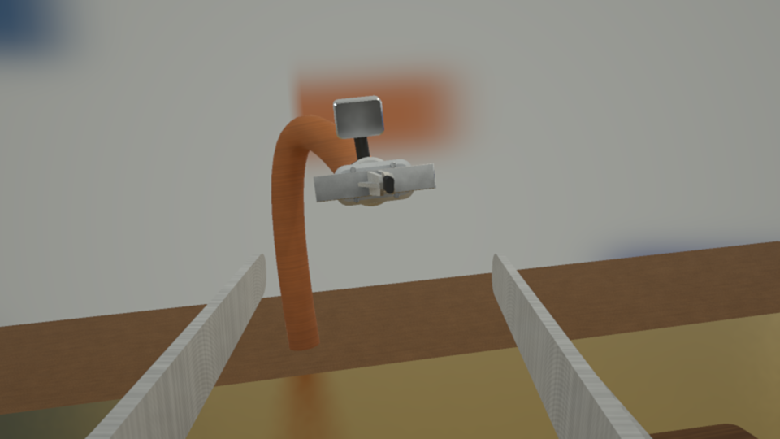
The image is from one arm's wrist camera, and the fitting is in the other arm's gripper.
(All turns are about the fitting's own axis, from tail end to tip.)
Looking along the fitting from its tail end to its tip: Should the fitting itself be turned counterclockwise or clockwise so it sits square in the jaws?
Clockwise
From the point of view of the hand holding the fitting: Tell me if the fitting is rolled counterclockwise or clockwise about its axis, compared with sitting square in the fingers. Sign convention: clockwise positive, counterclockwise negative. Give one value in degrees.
-7
